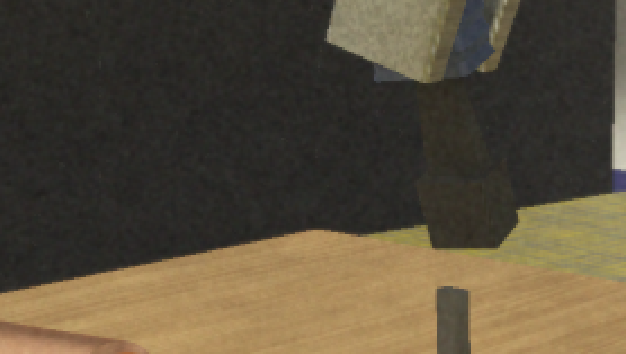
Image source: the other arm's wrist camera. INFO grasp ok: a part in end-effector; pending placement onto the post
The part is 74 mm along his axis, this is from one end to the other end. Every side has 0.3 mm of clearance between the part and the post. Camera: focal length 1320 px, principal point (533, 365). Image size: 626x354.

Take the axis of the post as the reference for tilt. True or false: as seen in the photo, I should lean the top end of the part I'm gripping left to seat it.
False
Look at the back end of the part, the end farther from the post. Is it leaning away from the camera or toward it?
Toward it
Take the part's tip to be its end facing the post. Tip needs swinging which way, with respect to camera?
Toward the camera.
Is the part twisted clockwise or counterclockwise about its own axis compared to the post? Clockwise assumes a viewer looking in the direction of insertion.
counterclockwise
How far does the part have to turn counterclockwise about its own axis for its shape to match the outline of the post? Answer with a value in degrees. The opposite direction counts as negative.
-15
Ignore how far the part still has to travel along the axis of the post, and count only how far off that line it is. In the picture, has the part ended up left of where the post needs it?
No
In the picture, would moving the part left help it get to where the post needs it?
Yes
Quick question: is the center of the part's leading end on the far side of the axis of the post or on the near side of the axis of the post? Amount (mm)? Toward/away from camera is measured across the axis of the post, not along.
near side, 1.3 mm
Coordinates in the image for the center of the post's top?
(452, 290)
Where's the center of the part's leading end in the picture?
(476, 235)
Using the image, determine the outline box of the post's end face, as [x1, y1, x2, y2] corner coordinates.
[435, 286, 468, 294]
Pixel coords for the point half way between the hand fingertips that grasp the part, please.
(415, 55)
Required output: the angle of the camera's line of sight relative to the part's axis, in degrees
66°
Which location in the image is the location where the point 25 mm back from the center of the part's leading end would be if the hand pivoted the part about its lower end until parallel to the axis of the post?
(473, 99)
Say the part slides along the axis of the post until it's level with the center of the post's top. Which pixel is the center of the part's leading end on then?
(477, 291)
